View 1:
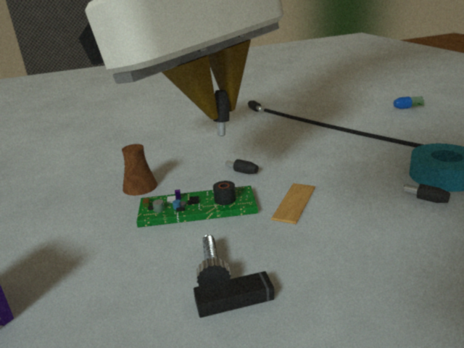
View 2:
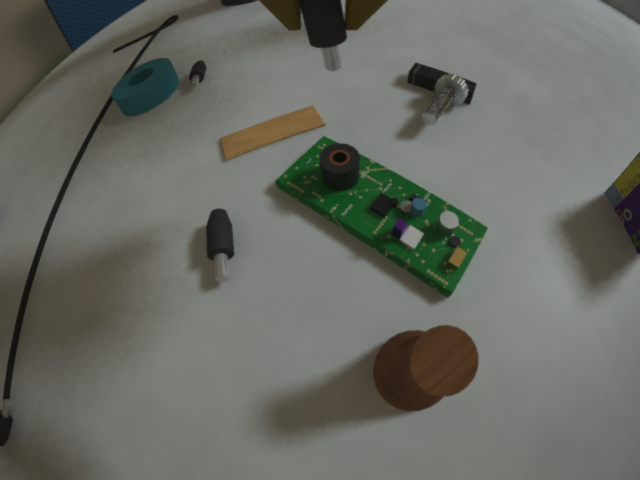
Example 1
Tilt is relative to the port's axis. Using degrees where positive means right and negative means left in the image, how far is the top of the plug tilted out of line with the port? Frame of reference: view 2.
-6°
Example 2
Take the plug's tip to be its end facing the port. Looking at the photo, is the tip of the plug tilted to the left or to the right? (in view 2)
To the right.
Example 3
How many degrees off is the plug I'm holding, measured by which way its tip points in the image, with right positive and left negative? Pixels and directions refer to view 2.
6°
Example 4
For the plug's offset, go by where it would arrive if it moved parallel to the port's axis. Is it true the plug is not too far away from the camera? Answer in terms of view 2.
No
